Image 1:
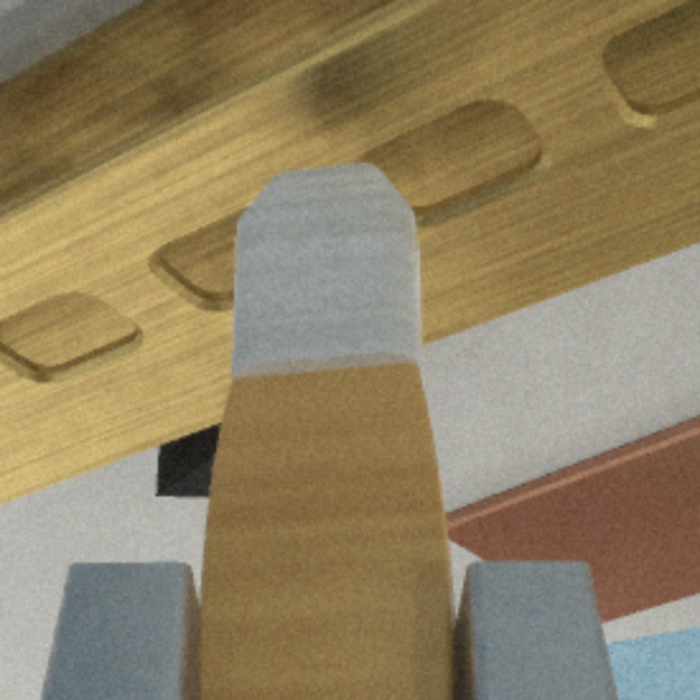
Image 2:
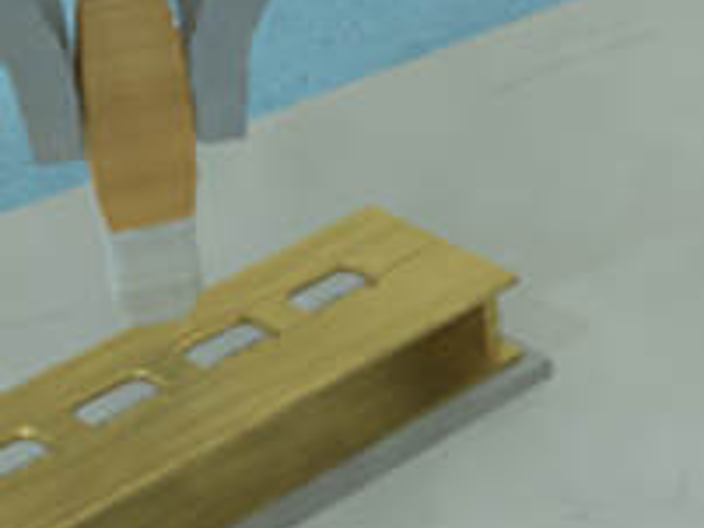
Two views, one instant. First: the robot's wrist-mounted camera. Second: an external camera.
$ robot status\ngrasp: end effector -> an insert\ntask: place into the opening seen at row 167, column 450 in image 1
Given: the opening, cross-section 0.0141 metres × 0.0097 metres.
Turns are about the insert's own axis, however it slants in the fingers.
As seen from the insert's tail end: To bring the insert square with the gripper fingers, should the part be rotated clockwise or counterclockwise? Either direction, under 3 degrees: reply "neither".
clockwise

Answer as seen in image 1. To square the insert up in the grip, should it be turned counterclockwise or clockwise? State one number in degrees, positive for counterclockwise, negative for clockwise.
-9

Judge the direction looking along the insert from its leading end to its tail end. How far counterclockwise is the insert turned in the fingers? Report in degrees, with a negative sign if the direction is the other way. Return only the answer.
-9

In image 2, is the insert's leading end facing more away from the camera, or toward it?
away

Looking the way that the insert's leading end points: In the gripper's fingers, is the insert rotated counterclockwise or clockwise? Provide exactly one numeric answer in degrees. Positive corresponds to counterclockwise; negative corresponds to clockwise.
9
